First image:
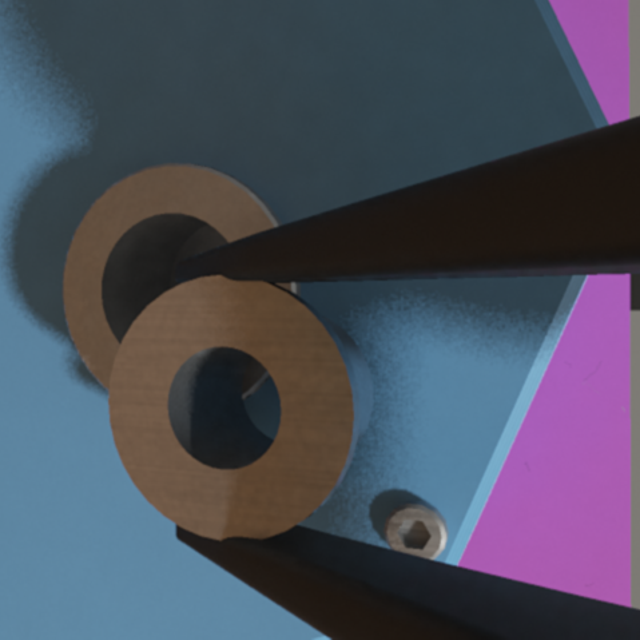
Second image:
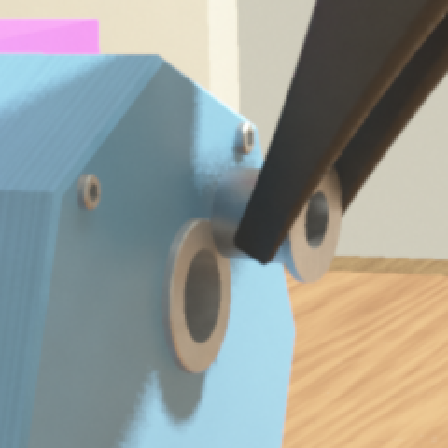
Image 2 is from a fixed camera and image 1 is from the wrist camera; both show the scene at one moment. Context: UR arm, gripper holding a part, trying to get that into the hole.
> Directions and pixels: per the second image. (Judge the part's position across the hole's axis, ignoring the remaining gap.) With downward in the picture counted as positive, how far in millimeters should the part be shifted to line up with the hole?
+17.0 mm

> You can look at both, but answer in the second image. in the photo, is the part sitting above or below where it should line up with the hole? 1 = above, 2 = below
1

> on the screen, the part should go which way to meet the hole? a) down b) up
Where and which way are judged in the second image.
a

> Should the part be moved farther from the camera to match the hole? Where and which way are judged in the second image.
No

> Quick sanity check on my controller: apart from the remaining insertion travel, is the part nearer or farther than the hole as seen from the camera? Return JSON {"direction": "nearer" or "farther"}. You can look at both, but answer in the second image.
{"direction": "farther"}

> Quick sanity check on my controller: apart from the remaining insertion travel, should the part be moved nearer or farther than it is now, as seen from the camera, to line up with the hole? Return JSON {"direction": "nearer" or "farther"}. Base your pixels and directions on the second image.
{"direction": "nearer"}

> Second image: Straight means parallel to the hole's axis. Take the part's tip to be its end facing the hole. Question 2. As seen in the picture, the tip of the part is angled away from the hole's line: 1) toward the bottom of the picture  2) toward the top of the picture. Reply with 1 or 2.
2

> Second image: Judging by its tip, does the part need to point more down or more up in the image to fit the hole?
down

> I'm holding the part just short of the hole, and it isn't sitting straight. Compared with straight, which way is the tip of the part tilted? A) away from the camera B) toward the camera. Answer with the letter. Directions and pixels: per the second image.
A
